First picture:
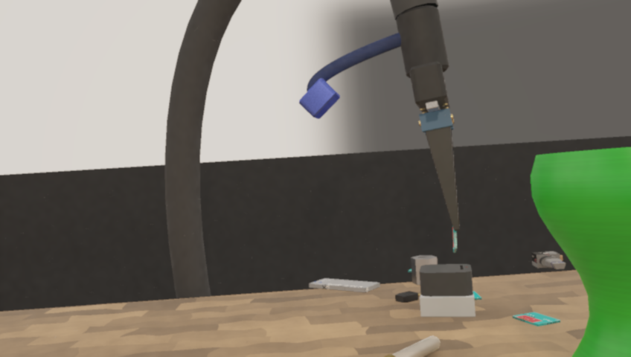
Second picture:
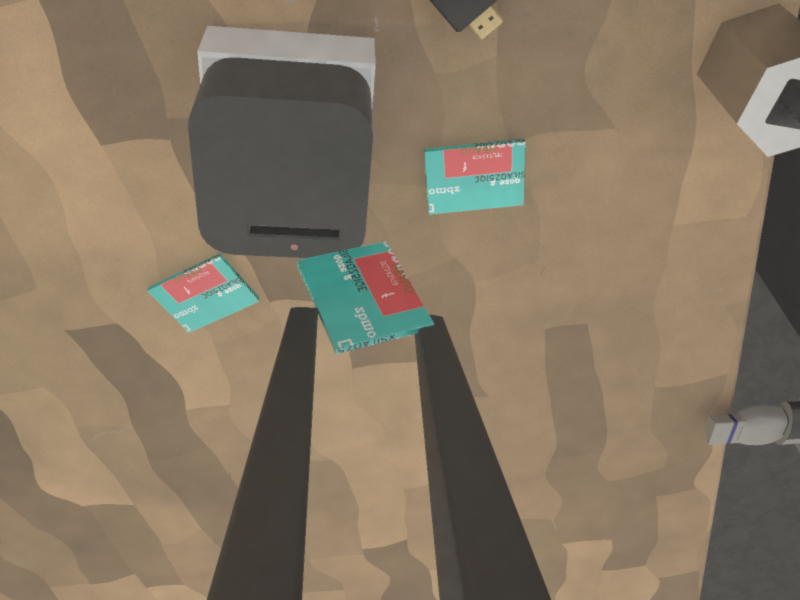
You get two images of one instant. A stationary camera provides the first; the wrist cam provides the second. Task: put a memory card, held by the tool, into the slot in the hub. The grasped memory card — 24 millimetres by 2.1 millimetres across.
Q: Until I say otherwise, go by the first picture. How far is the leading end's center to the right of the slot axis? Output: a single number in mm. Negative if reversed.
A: -5.0

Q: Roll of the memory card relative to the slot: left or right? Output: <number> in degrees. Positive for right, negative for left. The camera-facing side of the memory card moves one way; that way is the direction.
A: 4

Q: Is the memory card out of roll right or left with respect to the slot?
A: right

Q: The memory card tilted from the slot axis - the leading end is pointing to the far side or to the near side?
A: near side

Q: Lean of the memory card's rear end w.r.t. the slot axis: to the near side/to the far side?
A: far side

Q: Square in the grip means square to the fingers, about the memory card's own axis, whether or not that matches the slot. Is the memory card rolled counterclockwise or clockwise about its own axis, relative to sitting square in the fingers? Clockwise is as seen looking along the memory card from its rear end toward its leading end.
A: counterclockwise

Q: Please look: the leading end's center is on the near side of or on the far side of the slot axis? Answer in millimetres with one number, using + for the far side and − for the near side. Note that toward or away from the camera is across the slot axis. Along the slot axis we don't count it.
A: 13.1
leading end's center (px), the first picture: (455, 250)
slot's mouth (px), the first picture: (461, 267)
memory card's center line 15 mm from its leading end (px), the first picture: (454, 235)
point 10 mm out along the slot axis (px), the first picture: (460, 256)
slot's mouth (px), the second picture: (294, 232)
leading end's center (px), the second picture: (342, 253)
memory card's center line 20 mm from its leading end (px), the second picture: (368, 304)
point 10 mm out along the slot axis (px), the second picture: (292, 255)
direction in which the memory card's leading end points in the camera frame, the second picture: [-0.36, -0.66, 0.66]
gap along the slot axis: 14.5 mm
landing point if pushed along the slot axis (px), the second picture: (343, 220)
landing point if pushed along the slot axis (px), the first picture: (456, 265)

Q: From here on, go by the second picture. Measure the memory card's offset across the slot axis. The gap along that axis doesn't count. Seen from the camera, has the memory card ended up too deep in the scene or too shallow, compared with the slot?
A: Too shallow
